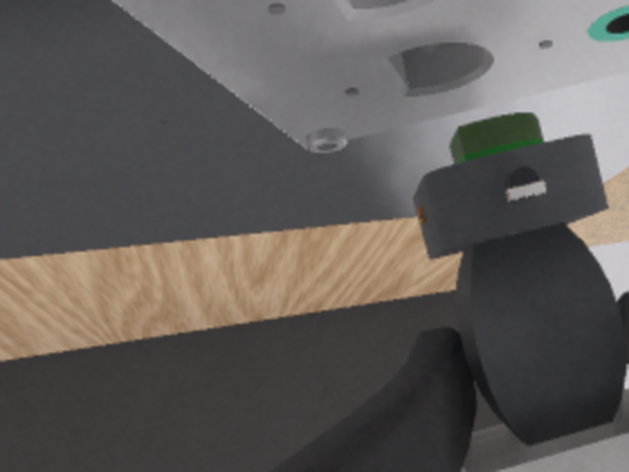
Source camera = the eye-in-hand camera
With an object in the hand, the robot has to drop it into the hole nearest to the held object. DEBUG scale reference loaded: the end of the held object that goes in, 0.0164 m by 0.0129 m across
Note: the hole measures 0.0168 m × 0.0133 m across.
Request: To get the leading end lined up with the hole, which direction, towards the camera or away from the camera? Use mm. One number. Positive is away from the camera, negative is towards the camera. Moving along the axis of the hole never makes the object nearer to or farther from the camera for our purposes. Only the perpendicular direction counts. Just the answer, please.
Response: -0.9
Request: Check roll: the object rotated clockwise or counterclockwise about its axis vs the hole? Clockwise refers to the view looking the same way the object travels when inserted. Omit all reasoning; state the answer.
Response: Clockwise
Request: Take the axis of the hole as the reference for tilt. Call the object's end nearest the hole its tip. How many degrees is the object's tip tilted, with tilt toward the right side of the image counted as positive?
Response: -3°
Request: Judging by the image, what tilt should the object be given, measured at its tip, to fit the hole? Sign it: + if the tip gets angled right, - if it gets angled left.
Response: 3°
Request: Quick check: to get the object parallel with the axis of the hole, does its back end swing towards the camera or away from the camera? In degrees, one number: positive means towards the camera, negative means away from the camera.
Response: 9
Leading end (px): (483, 127)
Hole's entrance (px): (431, 71)
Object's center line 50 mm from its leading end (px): (566, 453)
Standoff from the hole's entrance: 9.4 mm
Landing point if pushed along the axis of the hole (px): (470, 65)
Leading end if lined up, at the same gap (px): (444, 133)
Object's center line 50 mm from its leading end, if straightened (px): (552, 463)
